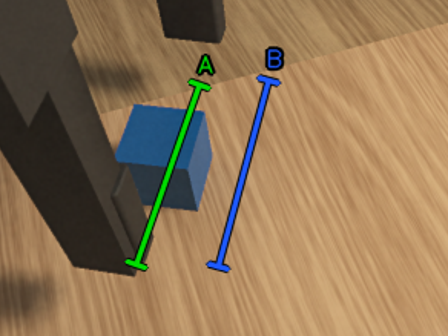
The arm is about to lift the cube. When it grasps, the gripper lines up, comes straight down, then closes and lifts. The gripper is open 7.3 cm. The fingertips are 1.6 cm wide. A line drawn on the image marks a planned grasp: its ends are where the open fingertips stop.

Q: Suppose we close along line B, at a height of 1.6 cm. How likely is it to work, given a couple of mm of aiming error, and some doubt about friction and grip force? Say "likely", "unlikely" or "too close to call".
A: unlikely
